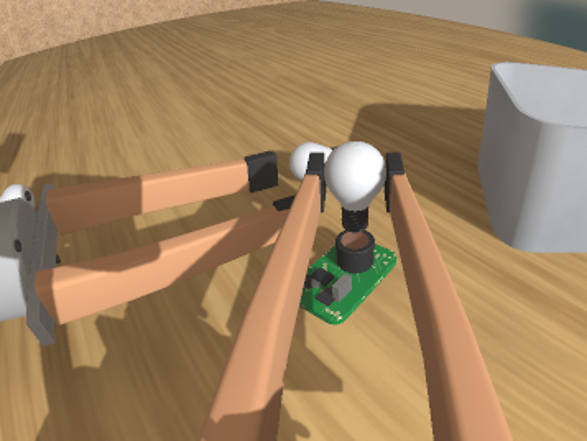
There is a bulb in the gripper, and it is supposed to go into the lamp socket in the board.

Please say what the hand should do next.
It's lined up and straight, so slide it straight in.
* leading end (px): (355, 224)
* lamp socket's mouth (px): (355, 239)
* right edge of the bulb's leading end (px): (368, 224)
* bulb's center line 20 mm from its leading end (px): (355, 186)
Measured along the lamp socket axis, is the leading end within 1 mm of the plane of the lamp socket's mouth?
no
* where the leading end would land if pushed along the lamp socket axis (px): (355, 239)
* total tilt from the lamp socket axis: 0°
